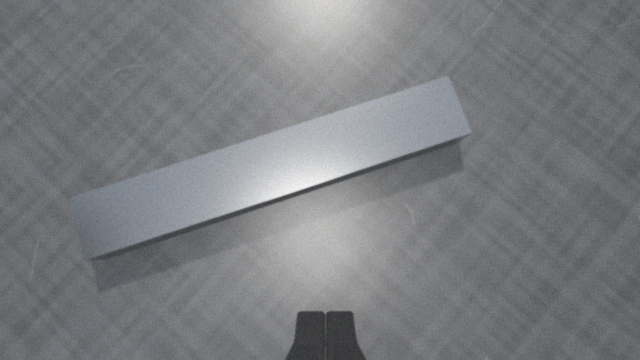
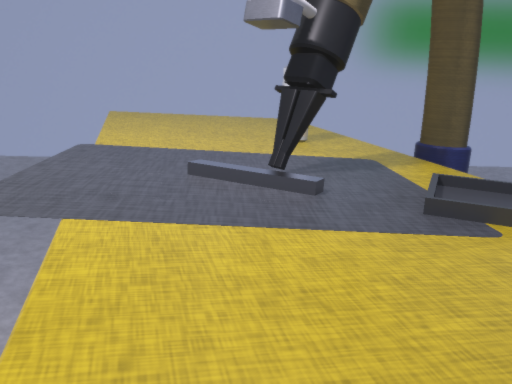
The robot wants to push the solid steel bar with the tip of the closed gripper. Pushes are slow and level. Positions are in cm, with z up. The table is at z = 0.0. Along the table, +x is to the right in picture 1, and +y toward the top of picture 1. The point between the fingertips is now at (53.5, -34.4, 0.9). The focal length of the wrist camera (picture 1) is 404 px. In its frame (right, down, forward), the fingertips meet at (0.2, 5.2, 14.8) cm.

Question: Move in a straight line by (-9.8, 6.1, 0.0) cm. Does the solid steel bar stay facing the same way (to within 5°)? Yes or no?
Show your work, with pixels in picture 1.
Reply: The push goes from (325, 321) to (76, 160).
In picture 1, it goes mostly left.
The center of mass is at (275, 168).
The push's line passes below the center of mass.
Pushing left, below the center of mass, turns it clockwise.
Answer: No
